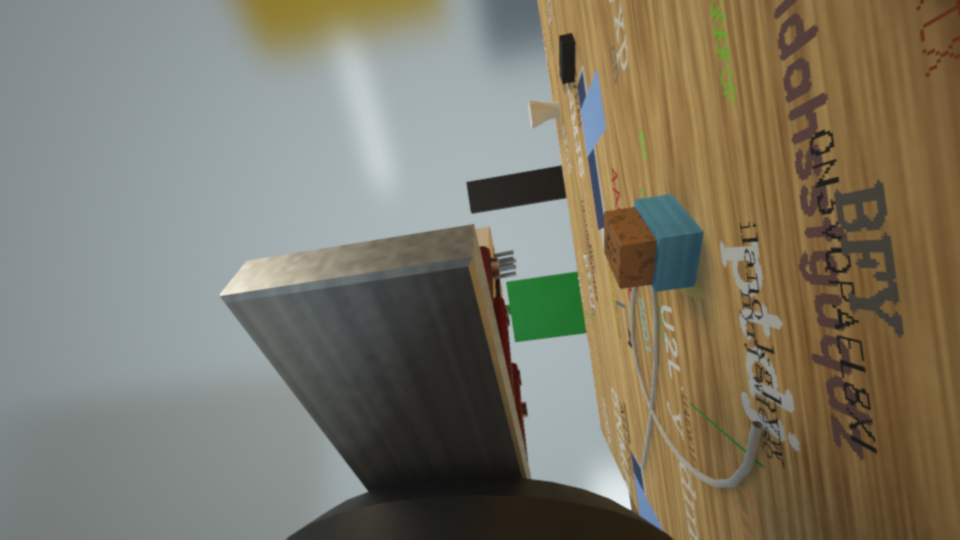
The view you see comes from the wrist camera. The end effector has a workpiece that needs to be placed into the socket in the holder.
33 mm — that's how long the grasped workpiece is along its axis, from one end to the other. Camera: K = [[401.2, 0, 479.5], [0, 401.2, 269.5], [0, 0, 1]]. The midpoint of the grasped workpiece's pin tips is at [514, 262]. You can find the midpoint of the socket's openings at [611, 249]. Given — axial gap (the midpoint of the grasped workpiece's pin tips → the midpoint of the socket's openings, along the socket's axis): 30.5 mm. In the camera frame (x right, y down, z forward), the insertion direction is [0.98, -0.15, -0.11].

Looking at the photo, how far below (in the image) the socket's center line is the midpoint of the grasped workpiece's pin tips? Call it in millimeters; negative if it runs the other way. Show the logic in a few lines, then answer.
Tip at [514, 262], socket at [611, 249]
Gap along the axis ≈ 30.5 mm
Pushed straight in, it lands at [610, 248]
Its miss has a component of 1.4 px toward the top of the picture
Scale that way ≈ 3.18 px/mm
Offset = 1.4 / 3.18 = 0.4 mm
So: -0.4
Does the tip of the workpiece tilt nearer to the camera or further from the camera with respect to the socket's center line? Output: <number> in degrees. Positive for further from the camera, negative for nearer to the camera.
-6
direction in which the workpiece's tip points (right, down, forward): [0.96, -0.18, -0.22]
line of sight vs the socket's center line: 78°
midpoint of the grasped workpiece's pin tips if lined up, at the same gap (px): [514, 263]
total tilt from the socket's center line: 6°
